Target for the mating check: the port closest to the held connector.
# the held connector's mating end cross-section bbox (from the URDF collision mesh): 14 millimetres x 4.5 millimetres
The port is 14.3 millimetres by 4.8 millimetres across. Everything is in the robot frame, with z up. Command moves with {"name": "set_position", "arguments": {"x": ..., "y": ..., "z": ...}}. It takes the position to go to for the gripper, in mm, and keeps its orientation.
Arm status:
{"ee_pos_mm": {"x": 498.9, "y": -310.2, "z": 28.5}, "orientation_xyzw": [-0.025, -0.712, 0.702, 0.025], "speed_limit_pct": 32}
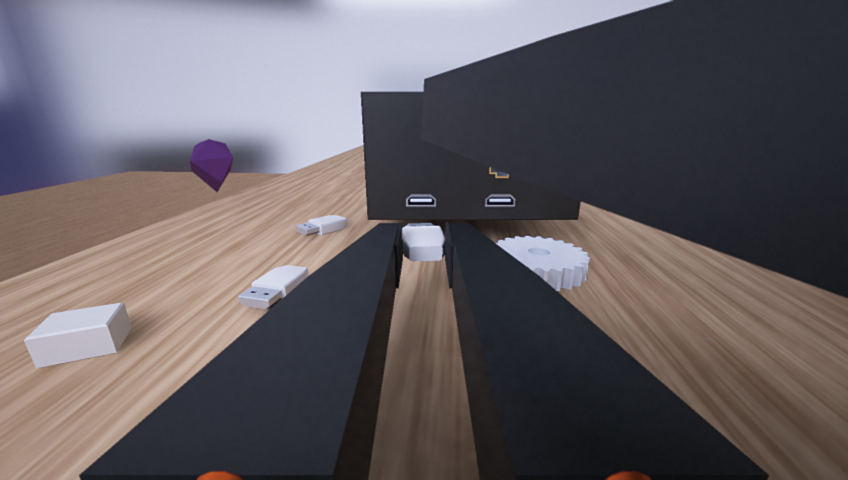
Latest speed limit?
32%
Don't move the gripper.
{"name": "set_position", "arguments": {"x": 498.9, "y": -310.2, "z": 28.5}}
